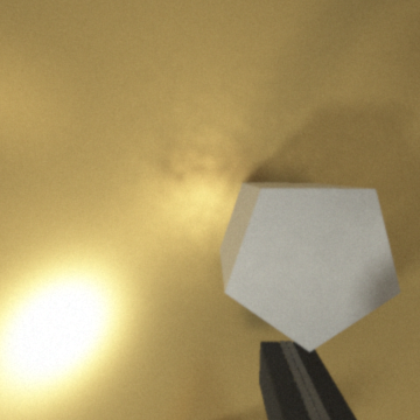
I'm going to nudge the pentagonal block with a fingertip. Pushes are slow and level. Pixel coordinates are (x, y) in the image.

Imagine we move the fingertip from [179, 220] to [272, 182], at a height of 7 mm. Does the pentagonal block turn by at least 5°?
Yes
